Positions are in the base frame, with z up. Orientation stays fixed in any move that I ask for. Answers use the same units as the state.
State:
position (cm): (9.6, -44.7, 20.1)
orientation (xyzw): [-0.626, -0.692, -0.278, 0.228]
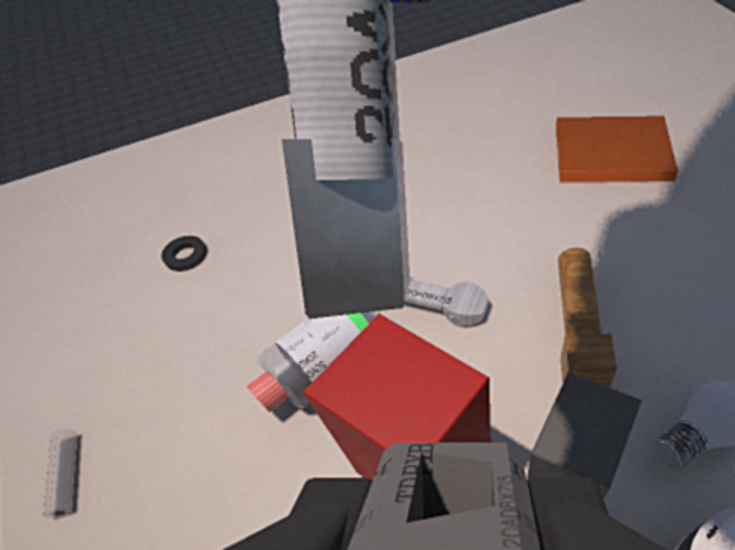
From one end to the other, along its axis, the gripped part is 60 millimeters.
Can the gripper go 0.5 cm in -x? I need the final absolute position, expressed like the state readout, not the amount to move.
(9.1, -44.7, 20.1)
